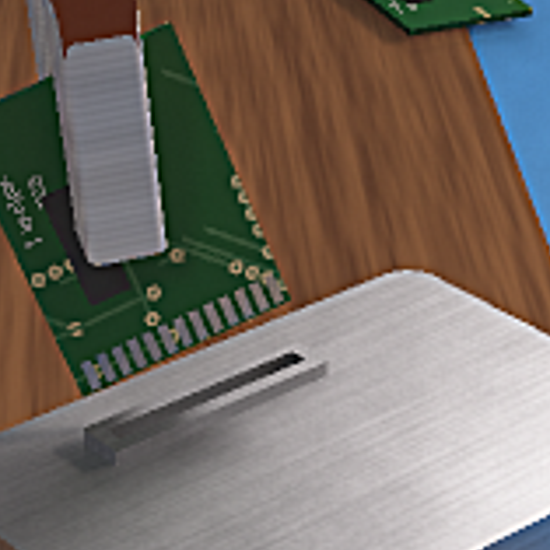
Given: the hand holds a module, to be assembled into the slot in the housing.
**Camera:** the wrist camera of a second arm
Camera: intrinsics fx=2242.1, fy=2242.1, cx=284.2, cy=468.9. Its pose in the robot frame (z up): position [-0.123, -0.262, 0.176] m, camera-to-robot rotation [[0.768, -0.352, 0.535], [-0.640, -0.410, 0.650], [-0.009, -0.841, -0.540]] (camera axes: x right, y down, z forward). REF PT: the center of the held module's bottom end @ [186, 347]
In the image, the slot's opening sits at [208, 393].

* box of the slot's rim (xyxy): [106, 351, 306, 438]
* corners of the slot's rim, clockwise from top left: [106, 429], [292, 351], [306, 359], [120, 438]
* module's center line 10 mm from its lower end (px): [153, 273]
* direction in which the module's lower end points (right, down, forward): [0.38, 0.85, 0.36]
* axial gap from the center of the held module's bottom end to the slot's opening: 6.1 mm
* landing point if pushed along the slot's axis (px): [188, 391]
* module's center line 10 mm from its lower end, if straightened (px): [184, 273]

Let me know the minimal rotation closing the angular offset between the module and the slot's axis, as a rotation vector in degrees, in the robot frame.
[21, 11, 0]

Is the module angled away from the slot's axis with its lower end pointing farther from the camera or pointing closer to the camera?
closer

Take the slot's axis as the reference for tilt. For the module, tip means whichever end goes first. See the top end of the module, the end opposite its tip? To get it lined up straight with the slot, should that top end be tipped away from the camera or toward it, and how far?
Toward the camera, 11 degrees.

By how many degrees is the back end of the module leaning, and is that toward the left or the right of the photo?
21°, toward the left.

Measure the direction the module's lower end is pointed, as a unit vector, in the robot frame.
[0.18, -0.36, -0.91]

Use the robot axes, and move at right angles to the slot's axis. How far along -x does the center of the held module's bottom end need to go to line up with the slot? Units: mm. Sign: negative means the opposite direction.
-1.6

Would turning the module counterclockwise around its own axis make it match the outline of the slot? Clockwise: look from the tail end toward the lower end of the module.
yes

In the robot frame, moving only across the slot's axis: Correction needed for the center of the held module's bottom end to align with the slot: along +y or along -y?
-y
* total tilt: 24°
